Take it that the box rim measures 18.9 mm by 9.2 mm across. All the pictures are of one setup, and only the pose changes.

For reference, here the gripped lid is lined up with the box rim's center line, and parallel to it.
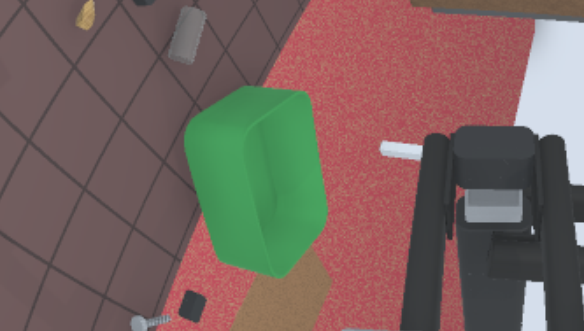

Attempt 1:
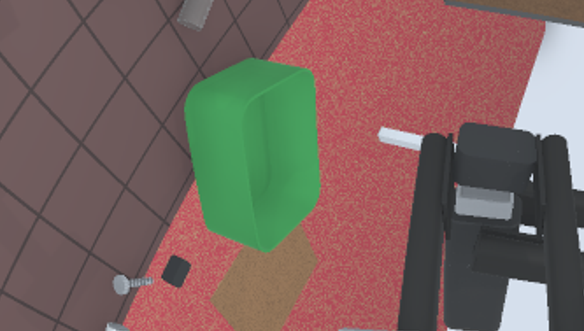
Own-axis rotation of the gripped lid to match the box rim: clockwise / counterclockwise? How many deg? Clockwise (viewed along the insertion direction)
Clockwise, 4°

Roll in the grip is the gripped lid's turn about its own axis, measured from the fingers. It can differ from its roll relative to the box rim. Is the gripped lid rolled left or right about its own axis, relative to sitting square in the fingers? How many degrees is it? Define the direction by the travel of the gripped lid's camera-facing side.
0°

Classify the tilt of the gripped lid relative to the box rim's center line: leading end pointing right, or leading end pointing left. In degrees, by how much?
Left, 6°

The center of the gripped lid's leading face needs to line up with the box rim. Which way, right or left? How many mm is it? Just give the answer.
Left, 0.7 mm

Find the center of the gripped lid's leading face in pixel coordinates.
[489, 173]

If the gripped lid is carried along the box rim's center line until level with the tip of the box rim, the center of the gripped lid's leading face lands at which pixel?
[487, 195]

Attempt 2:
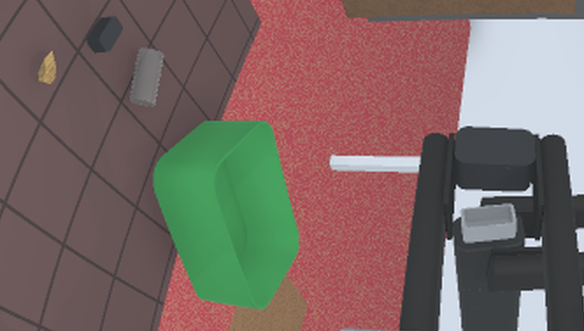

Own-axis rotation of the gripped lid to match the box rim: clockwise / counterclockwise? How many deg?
Counterclockwise, 8°

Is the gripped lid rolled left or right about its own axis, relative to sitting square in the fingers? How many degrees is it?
0°

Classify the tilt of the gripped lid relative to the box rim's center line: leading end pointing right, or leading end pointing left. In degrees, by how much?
Left, 3°

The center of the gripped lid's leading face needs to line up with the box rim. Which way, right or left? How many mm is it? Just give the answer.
Left, 1.5 mm

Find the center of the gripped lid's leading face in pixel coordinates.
[492, 173]

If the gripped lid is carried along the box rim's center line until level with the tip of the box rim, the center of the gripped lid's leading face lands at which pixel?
[492, 220]

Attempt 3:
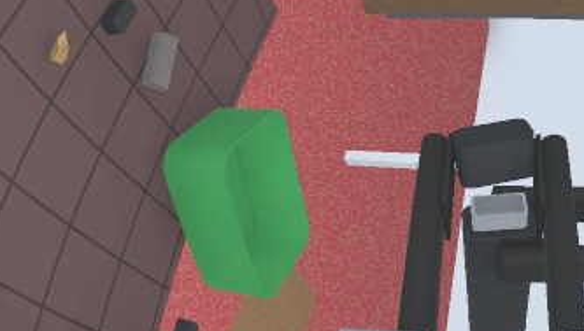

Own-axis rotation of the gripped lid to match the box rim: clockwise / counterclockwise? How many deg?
Clockwise, 8°

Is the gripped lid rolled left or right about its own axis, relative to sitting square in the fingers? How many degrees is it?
Right, 13°

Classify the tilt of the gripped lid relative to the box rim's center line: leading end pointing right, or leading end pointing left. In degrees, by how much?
Right, 6°

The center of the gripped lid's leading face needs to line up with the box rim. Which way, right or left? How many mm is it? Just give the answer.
Right, 1.0 mm

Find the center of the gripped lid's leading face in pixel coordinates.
[496, 172]

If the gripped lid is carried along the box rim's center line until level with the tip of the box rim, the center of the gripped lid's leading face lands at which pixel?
[495, 212]
